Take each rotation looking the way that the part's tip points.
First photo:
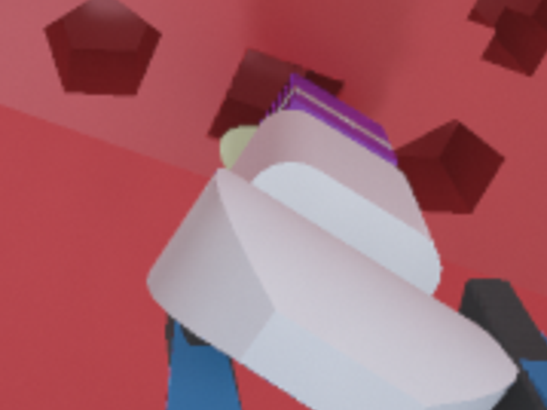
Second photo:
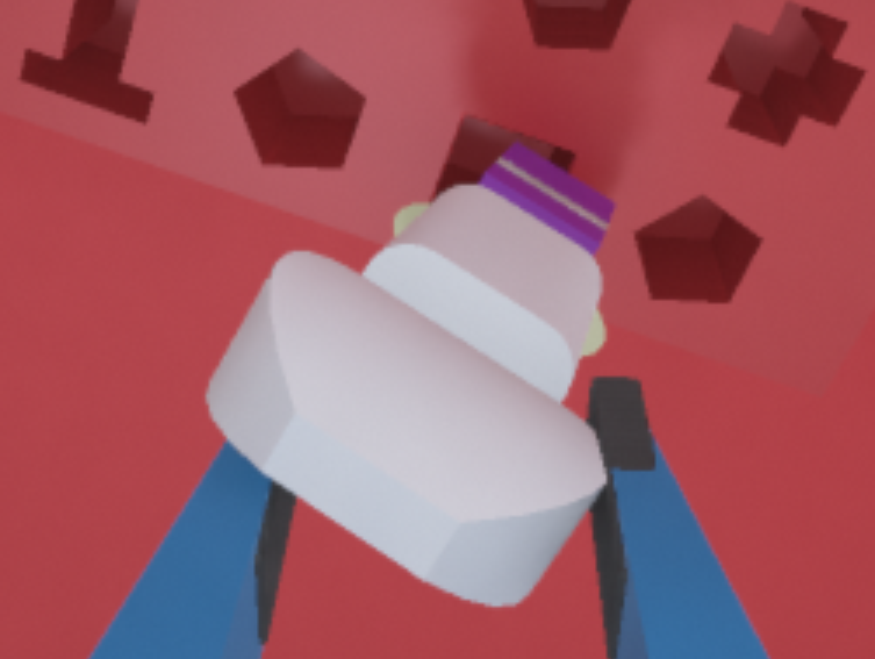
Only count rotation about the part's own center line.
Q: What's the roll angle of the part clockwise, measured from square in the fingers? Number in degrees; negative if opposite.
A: +28
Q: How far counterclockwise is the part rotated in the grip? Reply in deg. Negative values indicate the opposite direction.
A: -28
